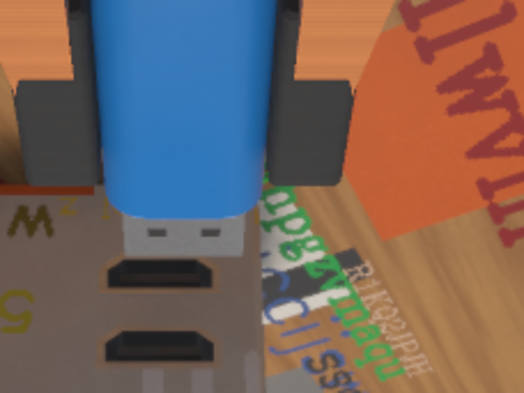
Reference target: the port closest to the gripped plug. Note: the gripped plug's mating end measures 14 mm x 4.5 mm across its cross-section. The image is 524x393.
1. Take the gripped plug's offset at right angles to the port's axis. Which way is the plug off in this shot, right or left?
It's off to the right.
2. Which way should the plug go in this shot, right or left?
It should go left.
